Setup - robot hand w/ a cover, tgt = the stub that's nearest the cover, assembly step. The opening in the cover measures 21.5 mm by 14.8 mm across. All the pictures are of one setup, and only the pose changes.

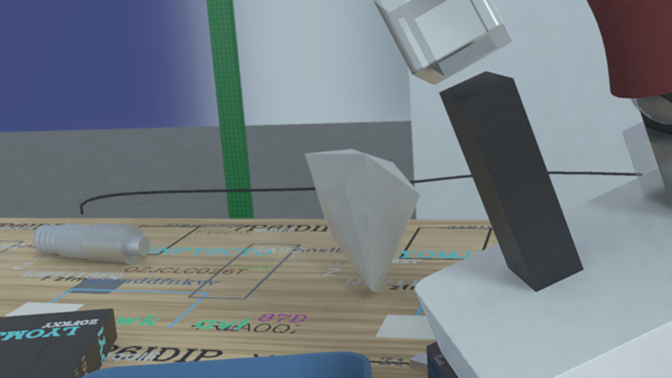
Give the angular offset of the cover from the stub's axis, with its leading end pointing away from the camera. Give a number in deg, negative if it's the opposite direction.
-19.9

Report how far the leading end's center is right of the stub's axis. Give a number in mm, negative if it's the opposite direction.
0.4
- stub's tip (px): (474, 85)
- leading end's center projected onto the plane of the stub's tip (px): (476, 85)
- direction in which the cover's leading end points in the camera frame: [0.45, 0.89, -0.10]

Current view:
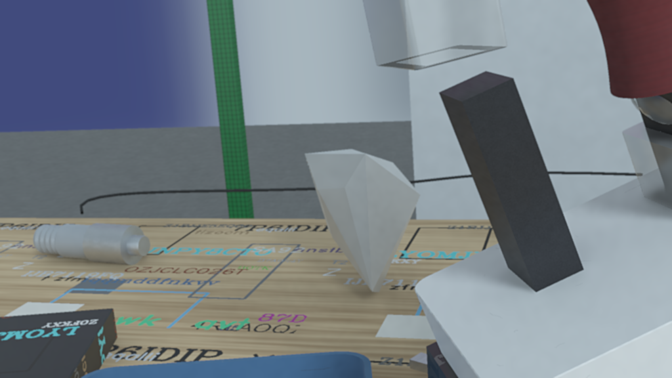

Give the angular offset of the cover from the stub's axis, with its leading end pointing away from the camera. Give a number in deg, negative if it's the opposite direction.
-3.3

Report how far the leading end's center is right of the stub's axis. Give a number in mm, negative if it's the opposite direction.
-5.4
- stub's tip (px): (474, 85)
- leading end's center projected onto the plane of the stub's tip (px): (453, 95)
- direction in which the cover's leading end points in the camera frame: [0.22, 0.95, 0.23]

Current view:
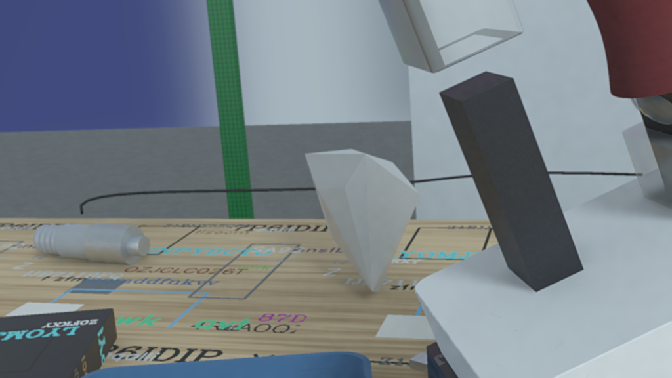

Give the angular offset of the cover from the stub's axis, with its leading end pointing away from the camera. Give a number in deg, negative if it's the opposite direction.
0.0

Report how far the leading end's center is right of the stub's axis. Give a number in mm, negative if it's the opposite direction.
0.0
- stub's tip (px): (474, 85)
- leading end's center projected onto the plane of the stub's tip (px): (474, 85)
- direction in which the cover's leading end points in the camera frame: [0.39, 0.88, 0.26]

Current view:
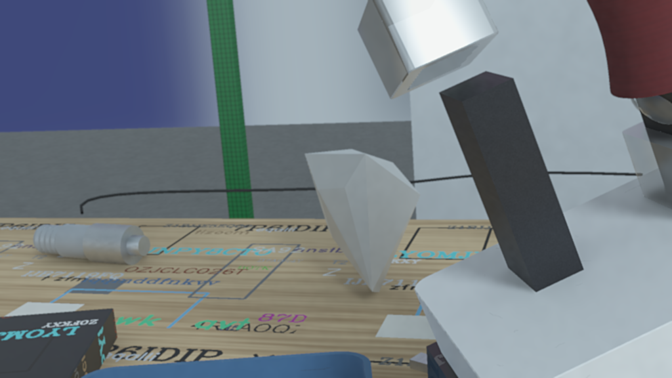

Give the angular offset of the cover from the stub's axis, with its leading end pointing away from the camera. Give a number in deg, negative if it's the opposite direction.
-18.2

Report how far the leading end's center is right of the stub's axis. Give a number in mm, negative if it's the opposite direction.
-5.8
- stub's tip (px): (474, 85)
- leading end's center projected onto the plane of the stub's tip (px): (452, 95)
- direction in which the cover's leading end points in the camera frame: [0.42, 0.90, -0.06]

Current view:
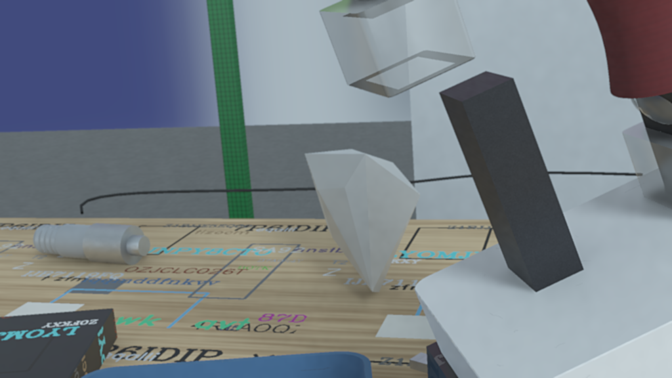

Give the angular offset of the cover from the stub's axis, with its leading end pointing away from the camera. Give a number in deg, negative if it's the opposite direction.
3.1

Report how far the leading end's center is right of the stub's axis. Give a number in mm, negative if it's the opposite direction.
-13.4
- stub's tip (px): (474, 85)
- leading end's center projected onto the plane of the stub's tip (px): (423, 109)
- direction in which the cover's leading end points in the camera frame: [0.35, 0.88, 0.32]

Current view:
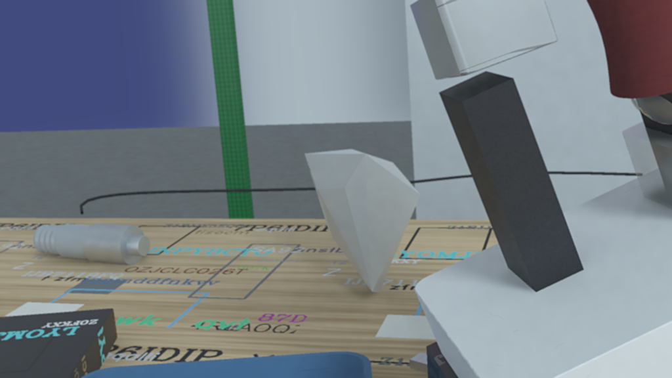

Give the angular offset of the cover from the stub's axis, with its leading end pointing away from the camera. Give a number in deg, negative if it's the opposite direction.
-8.4

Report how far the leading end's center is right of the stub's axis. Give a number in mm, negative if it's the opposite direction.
6.1
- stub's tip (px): (474, 85)
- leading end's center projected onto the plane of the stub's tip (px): (499, 76)
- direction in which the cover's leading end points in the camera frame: [0.34, 0.93, 0.13]

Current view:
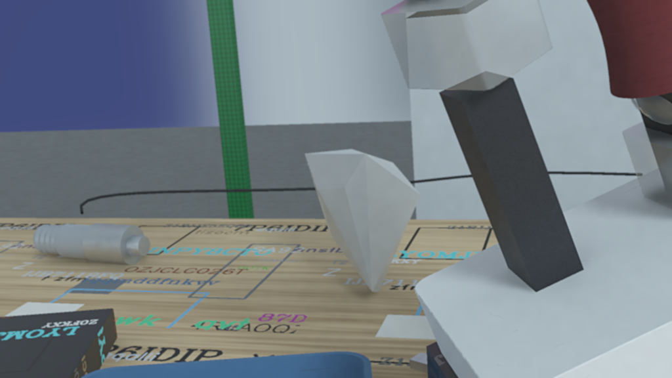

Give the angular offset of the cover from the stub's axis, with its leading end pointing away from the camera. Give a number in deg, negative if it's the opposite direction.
5.9

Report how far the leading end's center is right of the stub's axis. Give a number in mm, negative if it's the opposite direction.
2.2
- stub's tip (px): (474, 85)
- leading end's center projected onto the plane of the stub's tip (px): (483, 81)
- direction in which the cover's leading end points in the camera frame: [0.36, 0.86, 0.36]

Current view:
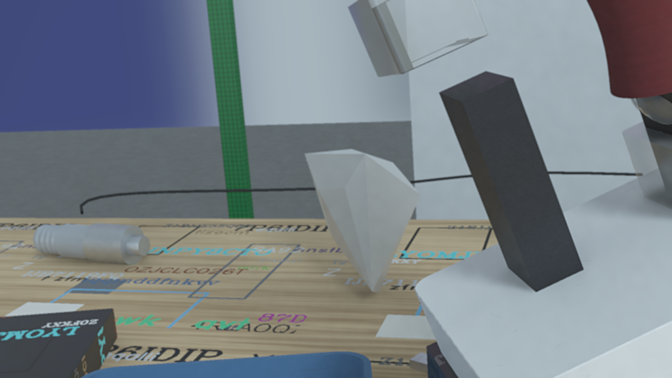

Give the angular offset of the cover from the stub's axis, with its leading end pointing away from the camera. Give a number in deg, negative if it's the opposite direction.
-5.9

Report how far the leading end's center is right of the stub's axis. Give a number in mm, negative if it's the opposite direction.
-7.5
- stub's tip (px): (474, 85)
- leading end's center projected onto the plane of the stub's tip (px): (443, 91)
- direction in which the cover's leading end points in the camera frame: [0.41, 0.90, 0.16]
